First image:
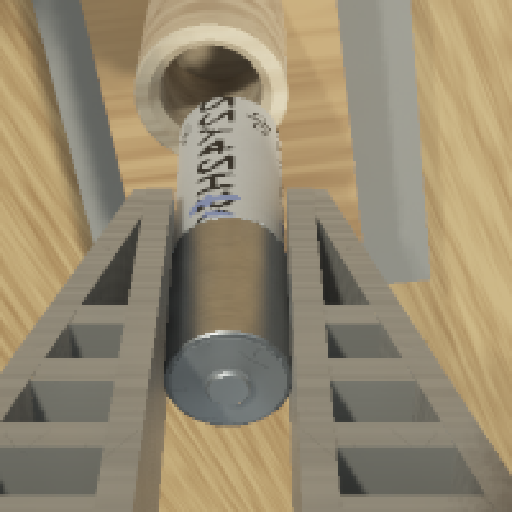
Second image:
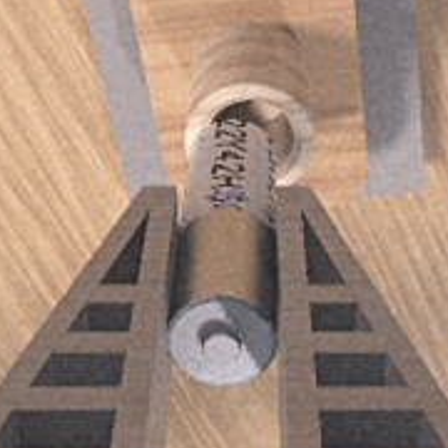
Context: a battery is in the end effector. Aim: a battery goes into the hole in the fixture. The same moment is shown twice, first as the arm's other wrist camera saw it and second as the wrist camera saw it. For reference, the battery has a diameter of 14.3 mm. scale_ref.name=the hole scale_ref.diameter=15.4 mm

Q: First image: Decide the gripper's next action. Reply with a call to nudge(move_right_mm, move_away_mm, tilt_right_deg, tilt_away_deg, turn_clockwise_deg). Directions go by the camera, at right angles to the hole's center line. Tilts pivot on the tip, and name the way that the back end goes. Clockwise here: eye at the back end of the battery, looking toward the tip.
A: nudge(-3.1, -2.1, -1, -2, 0)
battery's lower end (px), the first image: (229, 138)
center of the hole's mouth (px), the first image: (210, 96)
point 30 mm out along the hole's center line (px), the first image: (203, 207)
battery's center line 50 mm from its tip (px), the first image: (228, 382)
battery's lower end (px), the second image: (232, 156)
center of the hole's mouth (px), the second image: (250, 143)
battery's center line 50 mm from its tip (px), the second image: (221, 343)
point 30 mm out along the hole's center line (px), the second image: (250, 242)
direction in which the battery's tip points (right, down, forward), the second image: [0.02, -0.51, 0.86]
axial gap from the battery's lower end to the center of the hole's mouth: 8.5 mm
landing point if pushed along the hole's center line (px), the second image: (233, 131)
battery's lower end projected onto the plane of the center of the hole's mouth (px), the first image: (230, 110)
